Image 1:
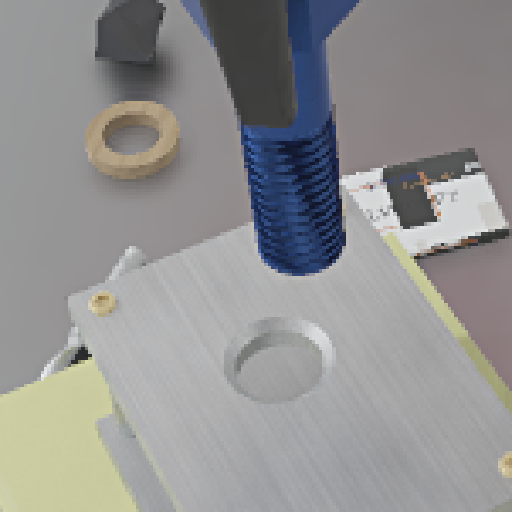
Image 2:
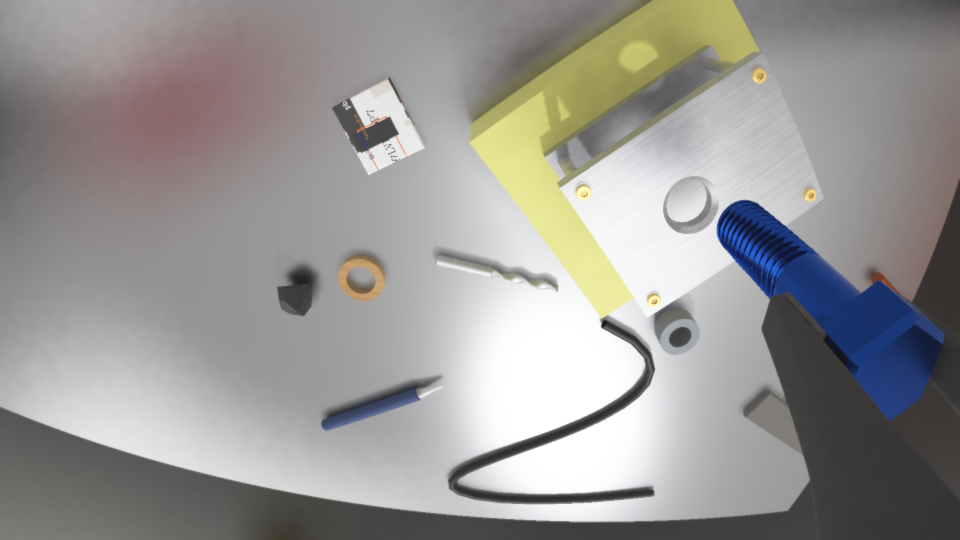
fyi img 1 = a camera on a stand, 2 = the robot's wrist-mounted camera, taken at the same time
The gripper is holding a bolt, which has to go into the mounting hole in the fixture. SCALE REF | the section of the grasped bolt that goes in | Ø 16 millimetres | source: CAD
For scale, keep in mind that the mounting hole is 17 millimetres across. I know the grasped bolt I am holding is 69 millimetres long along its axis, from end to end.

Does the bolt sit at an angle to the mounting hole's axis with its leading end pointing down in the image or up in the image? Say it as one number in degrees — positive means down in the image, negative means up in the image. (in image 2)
-1.1
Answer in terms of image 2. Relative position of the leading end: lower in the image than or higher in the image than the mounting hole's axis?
Higher
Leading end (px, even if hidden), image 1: x=301, y=244
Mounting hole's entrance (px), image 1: x=278, y=359
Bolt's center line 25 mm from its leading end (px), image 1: x=289, y=145
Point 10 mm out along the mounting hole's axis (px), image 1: x=274, y=326
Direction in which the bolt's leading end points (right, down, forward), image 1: [0.04, 0.70, 0.71]
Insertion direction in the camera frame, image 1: [0.02, 0.70, 0.71]
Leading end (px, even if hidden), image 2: x=740, y=225
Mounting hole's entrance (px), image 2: x=691, y=205
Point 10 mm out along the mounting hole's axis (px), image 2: x=702, y=216
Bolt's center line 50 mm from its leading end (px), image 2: x=839, y=324
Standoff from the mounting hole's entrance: 34 mm
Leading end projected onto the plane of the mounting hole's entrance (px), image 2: x=695, y=187
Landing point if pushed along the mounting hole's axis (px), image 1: x=313, y=364
